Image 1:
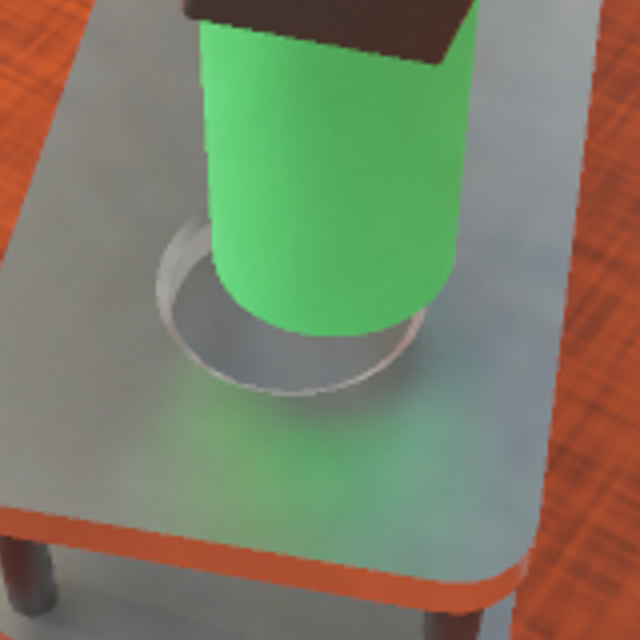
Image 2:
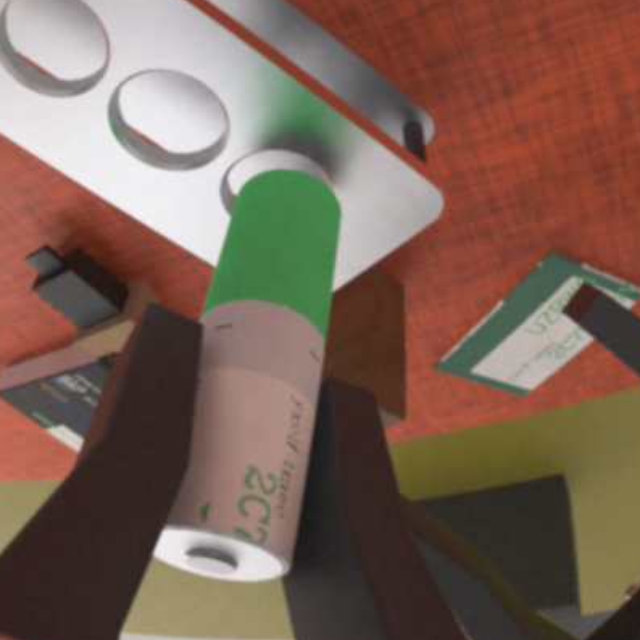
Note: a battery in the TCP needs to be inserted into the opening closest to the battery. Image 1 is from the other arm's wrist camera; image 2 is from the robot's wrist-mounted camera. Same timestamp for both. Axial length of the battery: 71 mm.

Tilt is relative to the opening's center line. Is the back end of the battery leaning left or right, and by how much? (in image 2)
Left, 2.9°
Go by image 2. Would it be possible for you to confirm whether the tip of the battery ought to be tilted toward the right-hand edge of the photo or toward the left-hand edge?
It ought to be tilted toward the left-hand edge.
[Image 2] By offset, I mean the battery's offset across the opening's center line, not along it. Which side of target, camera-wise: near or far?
Near.
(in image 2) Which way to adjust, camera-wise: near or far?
Far.
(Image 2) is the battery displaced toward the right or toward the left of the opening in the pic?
toward the right
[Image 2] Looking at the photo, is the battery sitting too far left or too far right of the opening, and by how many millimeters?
Too far right, 2.3 mm
